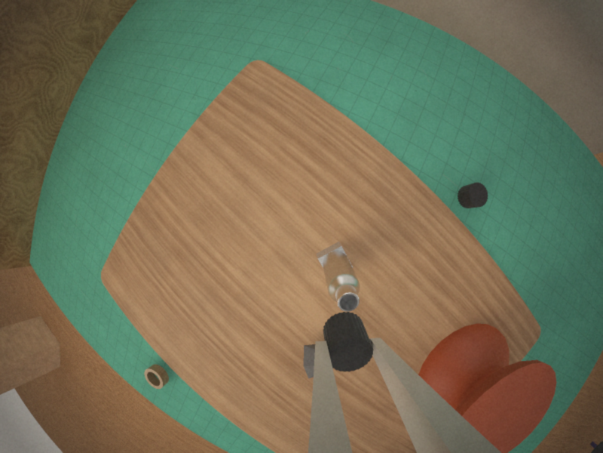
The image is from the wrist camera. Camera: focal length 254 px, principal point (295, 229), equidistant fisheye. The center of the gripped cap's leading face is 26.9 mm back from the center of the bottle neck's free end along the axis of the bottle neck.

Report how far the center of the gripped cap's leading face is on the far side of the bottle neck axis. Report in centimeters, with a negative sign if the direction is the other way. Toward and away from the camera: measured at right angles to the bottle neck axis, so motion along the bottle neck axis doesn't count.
-0.23

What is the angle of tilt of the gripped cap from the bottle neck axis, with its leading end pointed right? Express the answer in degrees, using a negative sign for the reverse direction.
-1.4

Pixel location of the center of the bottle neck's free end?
(348, 302)

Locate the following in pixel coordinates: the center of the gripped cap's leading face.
(343, 328)

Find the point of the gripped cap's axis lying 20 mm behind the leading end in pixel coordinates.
(350, 353)

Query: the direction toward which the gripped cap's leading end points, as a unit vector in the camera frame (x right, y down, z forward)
[0.00, -0.24, 0.97]

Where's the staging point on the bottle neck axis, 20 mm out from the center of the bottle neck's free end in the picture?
(354, 320)

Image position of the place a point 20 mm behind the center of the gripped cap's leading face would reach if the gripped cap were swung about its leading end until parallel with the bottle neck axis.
(349, 353)

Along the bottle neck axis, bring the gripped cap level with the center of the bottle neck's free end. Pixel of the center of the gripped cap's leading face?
(337, 302)
